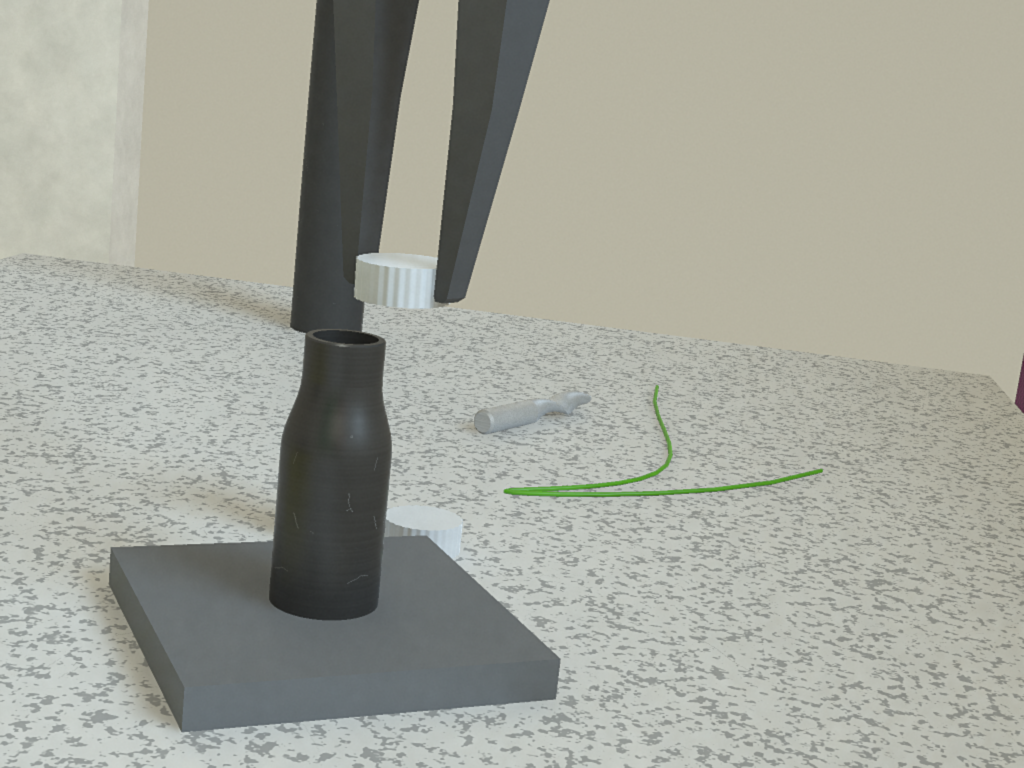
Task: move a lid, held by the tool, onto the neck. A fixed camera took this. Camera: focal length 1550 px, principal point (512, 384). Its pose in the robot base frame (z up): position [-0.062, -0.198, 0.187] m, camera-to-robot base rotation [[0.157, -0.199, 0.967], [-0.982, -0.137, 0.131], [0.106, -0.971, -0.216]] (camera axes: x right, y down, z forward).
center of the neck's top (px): (345, 337)
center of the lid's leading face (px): (402, 299)
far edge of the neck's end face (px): (347, 329)
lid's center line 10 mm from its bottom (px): (404, 266)
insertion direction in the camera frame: [-0.11, 0.97, 0.22]
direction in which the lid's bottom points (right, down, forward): [-0.08, 0.97, 0.22]
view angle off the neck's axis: 78.6°
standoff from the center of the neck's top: 10.1 mm
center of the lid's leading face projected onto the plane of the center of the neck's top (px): (399, 331)
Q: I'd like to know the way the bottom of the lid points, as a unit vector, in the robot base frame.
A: [0.01, -0.02, -1.00]
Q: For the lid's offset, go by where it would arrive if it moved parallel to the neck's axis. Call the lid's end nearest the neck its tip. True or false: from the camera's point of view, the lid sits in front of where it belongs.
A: False
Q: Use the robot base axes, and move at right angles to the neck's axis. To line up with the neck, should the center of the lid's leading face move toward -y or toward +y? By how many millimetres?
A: 11.8 mm +y
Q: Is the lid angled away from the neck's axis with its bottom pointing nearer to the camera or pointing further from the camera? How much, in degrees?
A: 0.4° further
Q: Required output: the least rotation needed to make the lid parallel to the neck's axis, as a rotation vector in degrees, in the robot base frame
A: [1, 1, 0]
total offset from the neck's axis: 22.6 mm
